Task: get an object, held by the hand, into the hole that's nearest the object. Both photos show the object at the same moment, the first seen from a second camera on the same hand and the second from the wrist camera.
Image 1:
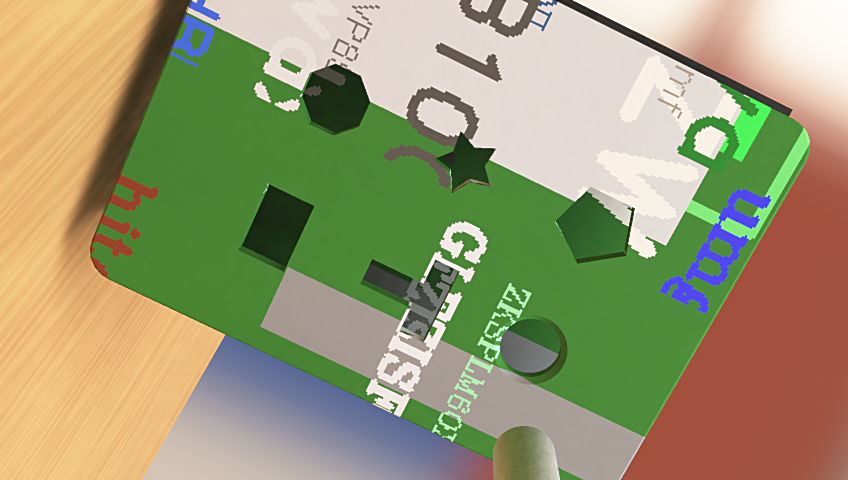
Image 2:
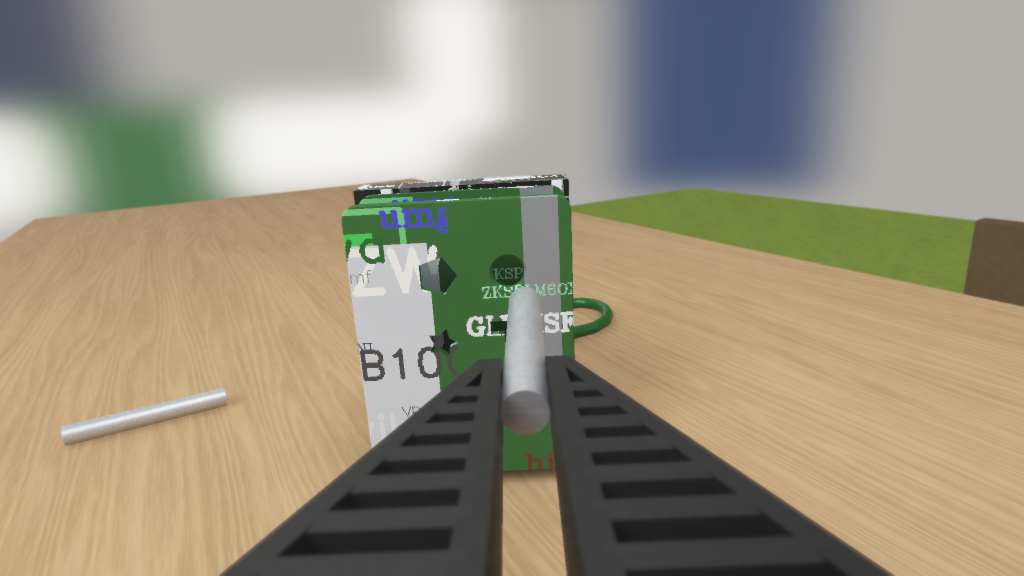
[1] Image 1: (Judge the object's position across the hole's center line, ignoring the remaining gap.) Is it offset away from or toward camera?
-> Away
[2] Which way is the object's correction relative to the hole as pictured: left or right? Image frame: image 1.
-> Right
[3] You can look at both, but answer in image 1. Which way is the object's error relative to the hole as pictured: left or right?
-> Left
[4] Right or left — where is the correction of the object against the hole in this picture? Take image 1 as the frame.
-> Right
